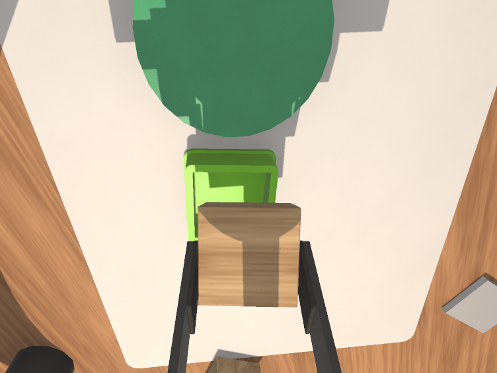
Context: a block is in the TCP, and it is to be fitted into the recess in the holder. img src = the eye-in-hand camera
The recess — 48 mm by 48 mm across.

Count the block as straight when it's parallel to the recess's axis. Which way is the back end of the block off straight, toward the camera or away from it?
Toward the camera, by 26°.
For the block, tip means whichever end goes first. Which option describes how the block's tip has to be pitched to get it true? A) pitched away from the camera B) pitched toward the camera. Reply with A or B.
B
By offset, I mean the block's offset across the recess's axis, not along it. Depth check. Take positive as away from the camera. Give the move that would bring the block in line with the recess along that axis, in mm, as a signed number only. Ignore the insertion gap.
-4.5
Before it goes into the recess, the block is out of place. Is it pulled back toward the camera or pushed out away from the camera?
Pushed out
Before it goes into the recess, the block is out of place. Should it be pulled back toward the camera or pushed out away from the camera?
Pulled back
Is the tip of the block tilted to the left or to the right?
The tip is tilted to the right.
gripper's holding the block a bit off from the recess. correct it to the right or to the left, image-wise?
to the left
